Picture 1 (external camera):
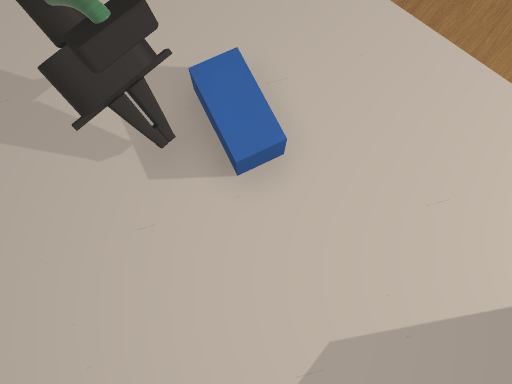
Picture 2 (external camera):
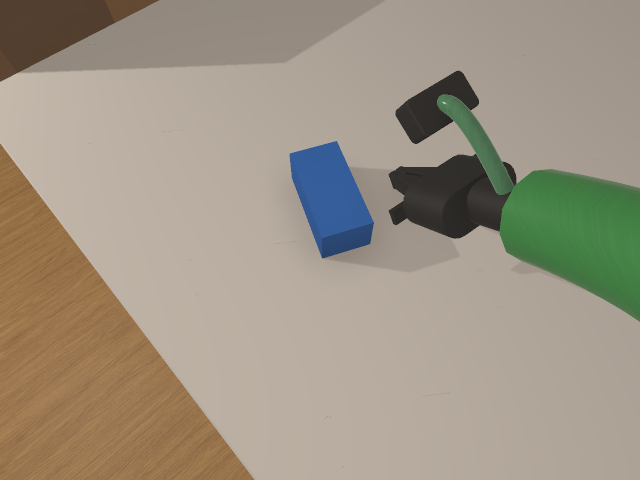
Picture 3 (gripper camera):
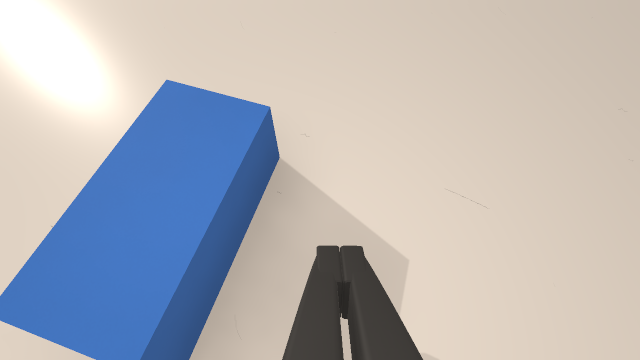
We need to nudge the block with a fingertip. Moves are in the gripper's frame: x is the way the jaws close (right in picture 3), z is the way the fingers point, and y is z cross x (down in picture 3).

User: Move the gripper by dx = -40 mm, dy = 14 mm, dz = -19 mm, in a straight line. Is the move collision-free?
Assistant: Yes.
